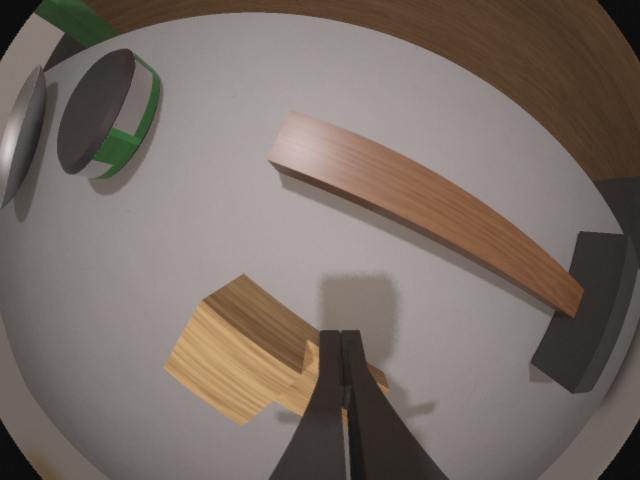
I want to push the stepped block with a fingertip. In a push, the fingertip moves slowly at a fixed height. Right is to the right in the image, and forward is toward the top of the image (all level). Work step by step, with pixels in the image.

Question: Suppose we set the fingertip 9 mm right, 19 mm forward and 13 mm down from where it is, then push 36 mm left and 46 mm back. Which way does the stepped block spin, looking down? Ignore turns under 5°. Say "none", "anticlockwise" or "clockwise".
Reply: Center of mass: [270, 362]
Path: [358, 290] to [282, 372]
Looking along the push, its line passes 11 mm left of the center of mass.
Pushing on the left turns it clockwise.
Answer: clockwise
